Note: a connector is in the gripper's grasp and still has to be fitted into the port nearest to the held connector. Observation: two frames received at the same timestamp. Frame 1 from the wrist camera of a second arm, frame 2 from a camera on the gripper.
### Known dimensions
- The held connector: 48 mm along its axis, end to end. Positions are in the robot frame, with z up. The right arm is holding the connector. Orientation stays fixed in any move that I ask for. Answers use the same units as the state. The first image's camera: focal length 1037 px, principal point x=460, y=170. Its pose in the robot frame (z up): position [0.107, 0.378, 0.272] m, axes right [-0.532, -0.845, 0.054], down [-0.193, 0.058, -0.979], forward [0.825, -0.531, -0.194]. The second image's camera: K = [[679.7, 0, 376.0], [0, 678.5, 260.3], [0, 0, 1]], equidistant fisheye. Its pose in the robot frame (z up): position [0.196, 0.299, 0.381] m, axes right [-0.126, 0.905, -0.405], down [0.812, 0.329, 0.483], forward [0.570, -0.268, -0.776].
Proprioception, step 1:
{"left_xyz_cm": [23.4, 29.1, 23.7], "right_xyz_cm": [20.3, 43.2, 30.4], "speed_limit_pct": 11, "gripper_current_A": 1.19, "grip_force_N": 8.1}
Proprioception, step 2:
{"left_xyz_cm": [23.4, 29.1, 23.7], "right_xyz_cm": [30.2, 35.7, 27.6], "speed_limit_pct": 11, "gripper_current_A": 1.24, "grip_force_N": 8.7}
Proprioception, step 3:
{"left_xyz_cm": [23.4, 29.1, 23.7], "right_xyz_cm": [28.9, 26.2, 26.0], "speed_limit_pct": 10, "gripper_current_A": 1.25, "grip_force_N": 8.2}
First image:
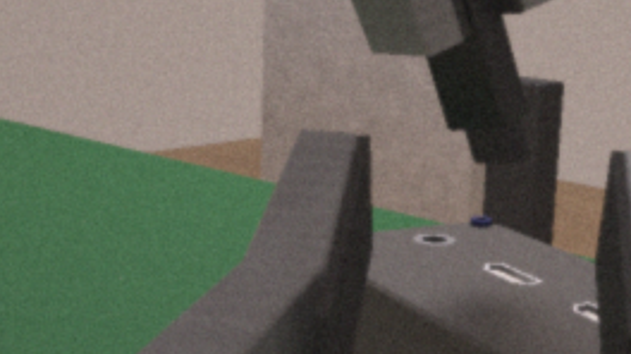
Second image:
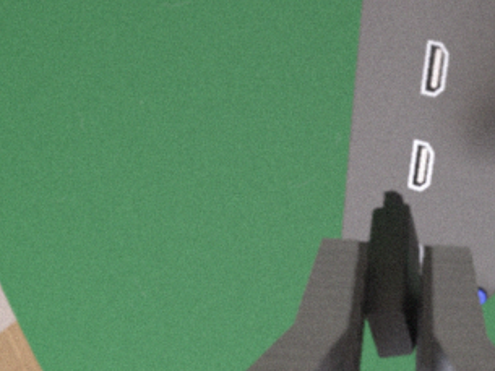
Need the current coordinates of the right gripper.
[28.9, 26.2, 26.0]
